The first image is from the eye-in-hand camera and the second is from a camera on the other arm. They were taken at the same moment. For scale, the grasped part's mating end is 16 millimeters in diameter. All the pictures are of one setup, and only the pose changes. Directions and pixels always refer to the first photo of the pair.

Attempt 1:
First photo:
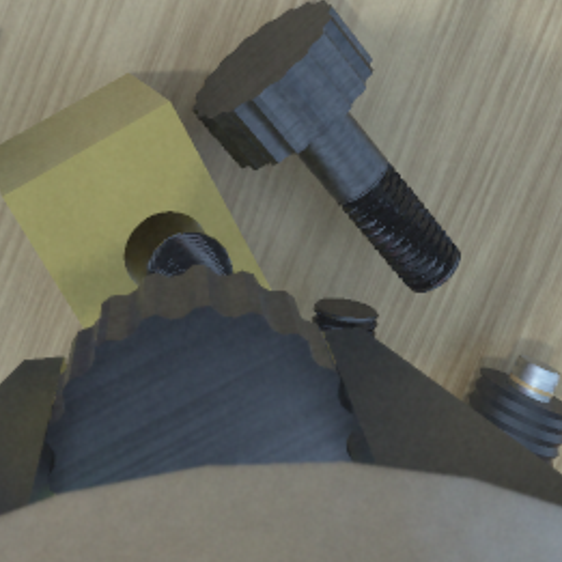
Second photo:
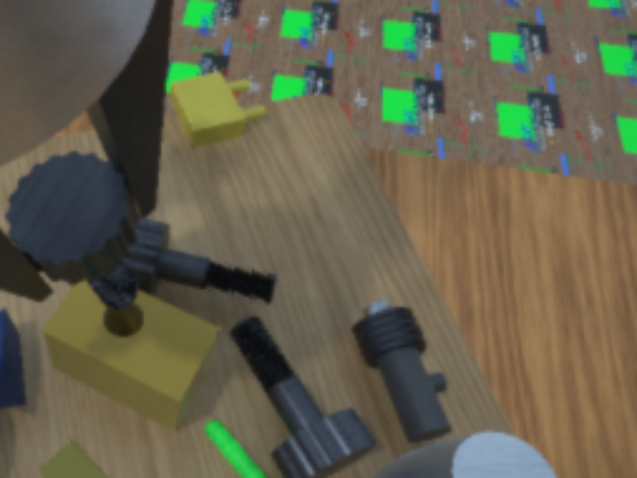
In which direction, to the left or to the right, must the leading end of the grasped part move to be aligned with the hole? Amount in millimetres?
0 mm
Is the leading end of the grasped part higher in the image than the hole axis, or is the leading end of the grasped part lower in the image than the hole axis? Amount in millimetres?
2 mm higher
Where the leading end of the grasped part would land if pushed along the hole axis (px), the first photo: (166, 242)
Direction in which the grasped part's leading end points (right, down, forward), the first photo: [-0.14, -0.20, 0.97]

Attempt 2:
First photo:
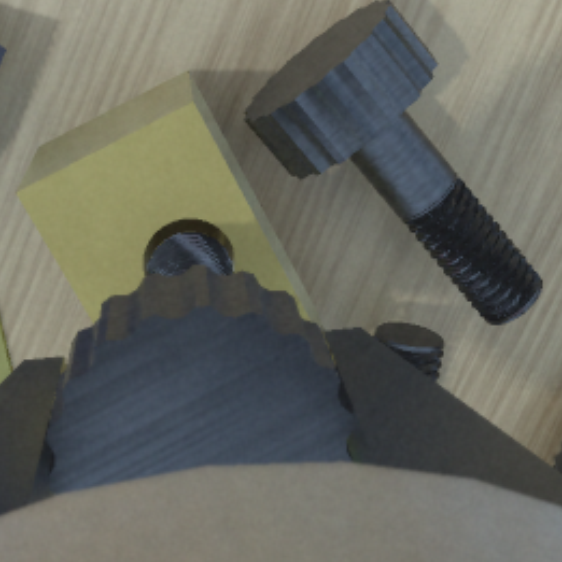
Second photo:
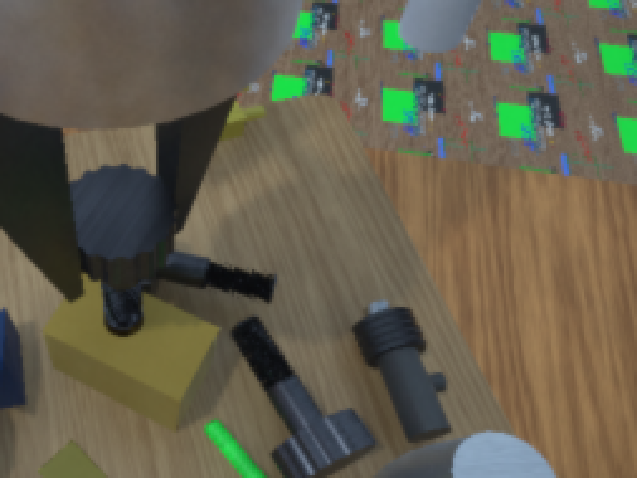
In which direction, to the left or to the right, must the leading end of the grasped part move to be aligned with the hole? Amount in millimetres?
0 mm
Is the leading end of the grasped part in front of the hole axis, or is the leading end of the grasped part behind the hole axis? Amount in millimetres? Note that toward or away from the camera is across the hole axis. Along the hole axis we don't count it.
0 mm
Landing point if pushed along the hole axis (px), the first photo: (189, 262)
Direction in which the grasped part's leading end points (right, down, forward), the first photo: [-0.14, -0.20, 0.97]

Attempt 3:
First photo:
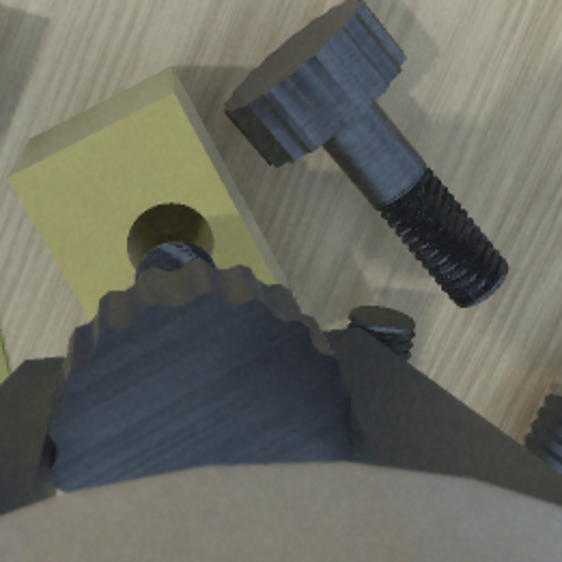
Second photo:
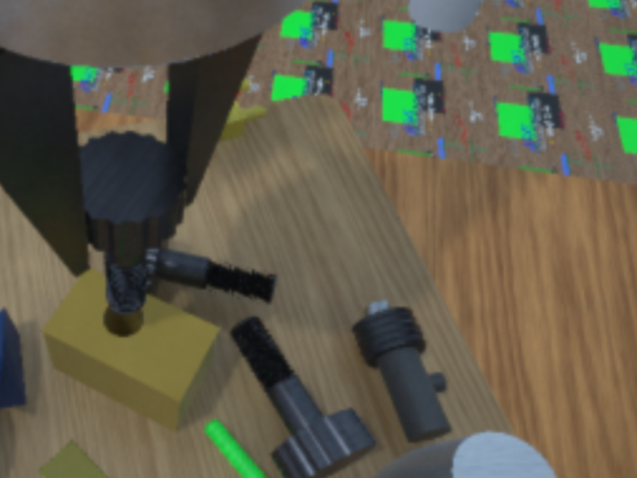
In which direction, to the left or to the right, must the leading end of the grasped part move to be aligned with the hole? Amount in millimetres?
1 mm left
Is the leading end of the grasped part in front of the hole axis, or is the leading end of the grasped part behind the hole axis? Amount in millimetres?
1 mm behind
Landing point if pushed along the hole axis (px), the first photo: (175, 251)
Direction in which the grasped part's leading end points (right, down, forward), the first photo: [-0.18, -0.16, 0.97]

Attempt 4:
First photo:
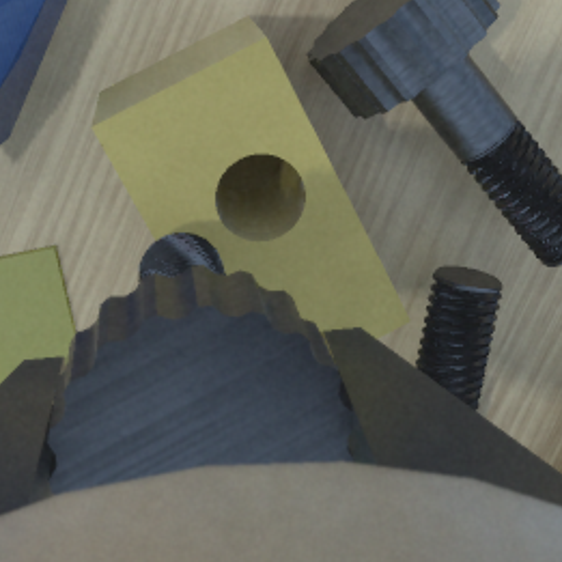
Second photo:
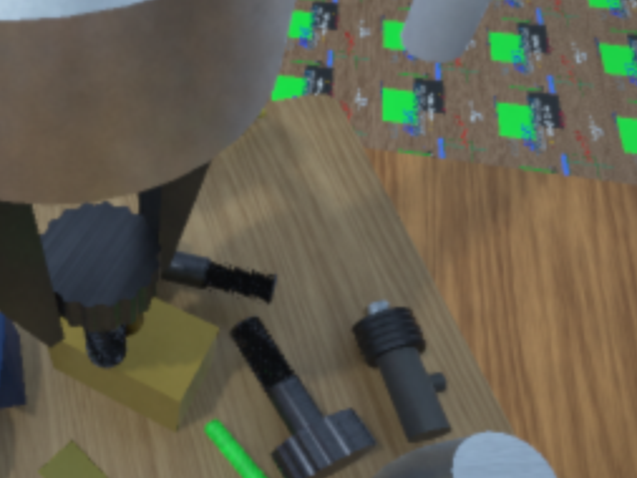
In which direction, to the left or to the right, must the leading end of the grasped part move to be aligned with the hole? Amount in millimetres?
17 mm right
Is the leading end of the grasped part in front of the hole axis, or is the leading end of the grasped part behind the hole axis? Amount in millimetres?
8 mm behind
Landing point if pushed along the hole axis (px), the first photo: (179, 259)
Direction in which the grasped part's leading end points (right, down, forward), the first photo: [-0.17, -0.20, 0.96]
